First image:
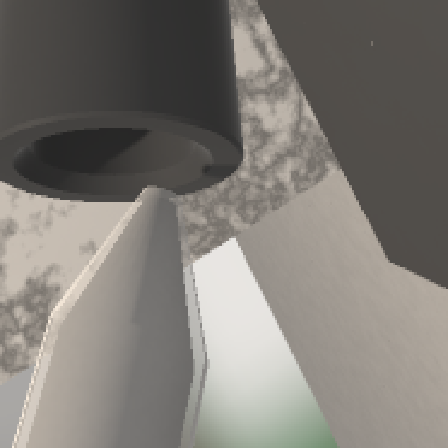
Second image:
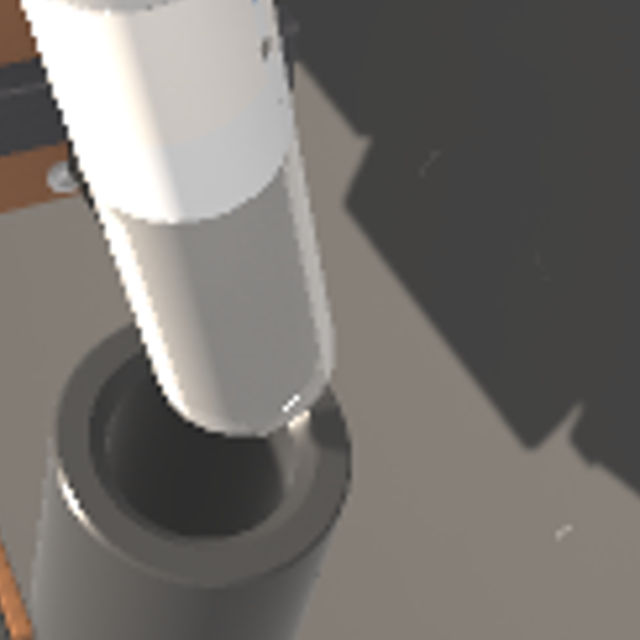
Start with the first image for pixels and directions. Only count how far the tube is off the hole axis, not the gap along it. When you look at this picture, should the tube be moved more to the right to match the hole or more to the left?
left
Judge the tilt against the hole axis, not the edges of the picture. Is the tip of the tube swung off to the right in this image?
Yes.
